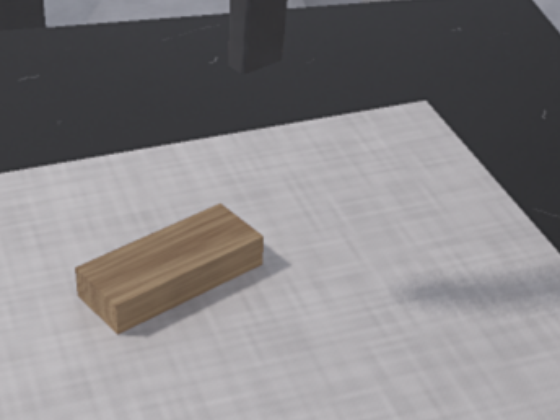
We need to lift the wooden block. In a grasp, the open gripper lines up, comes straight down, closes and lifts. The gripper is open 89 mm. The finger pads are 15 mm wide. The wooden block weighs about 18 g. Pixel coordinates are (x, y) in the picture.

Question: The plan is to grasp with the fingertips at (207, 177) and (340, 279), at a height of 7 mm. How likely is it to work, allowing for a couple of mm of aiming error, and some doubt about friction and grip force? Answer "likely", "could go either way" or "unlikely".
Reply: unlikely
